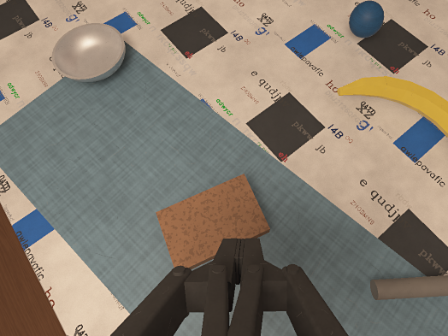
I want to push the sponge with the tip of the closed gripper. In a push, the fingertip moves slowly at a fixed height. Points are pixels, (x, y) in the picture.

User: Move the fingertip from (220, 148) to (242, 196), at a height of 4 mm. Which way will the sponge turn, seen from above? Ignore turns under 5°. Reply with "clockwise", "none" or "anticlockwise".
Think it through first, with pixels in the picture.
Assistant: In the picture, it goes mostly down.
The center of mass is at (214, 222).
The push's line passes right of the center of mass.
Pushing down, right of the center of mass, turns it clockwise.
Answer: clockwise
